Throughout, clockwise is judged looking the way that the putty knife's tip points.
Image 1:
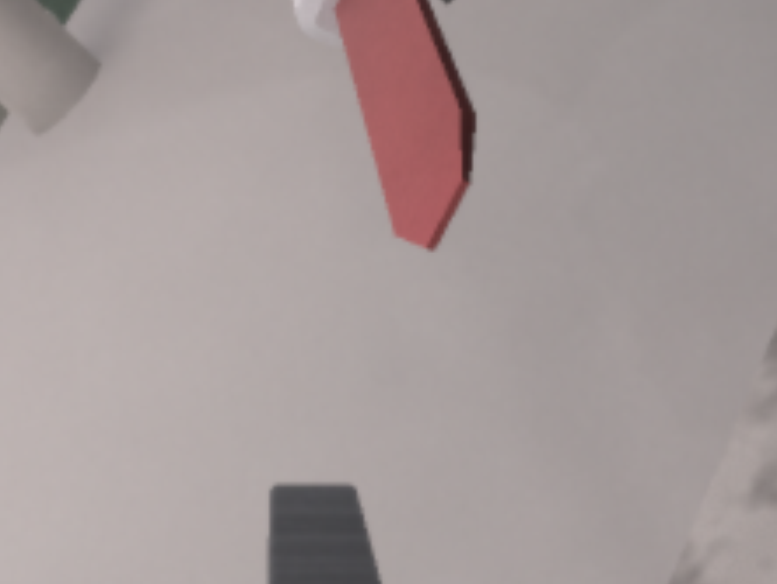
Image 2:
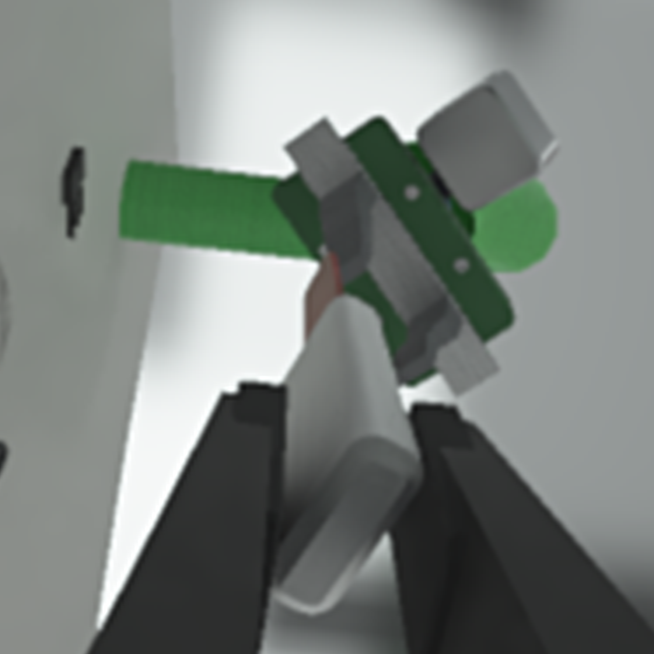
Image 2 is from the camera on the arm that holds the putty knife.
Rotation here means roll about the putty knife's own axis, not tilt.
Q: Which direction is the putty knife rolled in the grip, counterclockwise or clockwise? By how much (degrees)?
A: Clockwise, 23°
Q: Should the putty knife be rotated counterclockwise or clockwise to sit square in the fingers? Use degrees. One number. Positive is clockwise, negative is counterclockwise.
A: -23
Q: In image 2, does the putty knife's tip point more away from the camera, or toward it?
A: Away
